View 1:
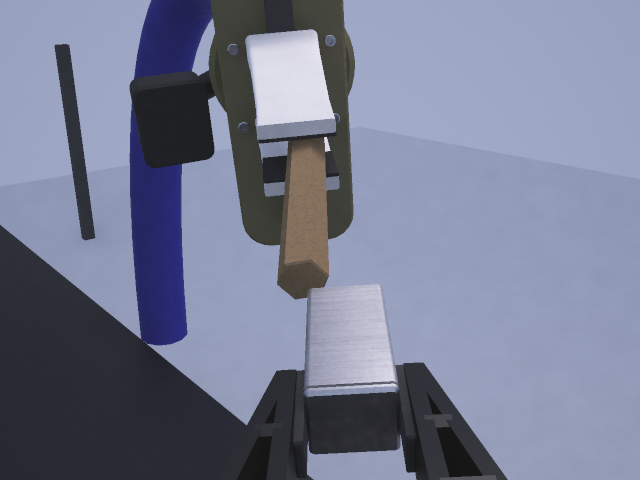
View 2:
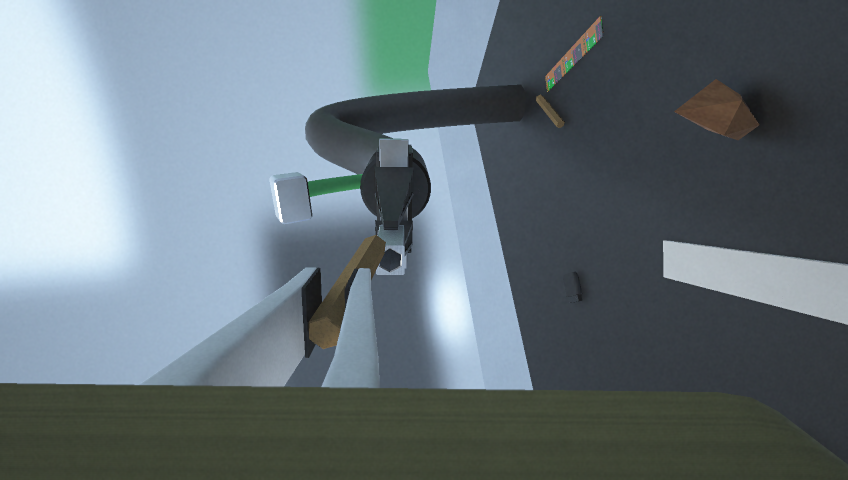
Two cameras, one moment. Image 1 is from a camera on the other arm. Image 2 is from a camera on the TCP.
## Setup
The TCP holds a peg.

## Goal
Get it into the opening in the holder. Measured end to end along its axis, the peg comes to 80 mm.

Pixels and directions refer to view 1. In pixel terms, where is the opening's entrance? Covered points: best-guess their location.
(346,314)
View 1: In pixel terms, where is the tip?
(302,281)
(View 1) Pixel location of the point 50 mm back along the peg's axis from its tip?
(305,177)
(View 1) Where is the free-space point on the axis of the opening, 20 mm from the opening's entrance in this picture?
(343,271)
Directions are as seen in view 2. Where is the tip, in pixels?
(374,245)
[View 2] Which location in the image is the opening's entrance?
(390,260)
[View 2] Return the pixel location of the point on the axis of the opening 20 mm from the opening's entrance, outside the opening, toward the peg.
(388,276)
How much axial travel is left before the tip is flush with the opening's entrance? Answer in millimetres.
3.4 mm
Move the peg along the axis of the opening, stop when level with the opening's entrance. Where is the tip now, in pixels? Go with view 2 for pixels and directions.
(375,243)
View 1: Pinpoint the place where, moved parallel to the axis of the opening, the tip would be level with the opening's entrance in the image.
(302,288)
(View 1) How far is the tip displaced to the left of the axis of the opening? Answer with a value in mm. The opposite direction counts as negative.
+9.9
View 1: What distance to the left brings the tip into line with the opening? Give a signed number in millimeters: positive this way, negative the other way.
-9.9
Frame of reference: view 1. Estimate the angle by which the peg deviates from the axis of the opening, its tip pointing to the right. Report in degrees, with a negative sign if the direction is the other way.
+1
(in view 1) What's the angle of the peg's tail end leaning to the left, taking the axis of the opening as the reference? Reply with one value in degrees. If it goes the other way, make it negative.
+1
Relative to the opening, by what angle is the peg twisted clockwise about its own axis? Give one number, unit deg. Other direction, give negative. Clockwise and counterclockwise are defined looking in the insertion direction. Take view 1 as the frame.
+8
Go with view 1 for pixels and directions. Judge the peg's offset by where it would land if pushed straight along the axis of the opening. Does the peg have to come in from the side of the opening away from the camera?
No
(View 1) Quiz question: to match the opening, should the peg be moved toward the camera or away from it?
Away from it
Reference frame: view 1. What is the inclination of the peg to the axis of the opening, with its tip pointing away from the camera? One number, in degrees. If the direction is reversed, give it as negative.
+8
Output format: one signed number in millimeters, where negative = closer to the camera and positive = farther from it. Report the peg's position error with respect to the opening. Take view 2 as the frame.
-8.3
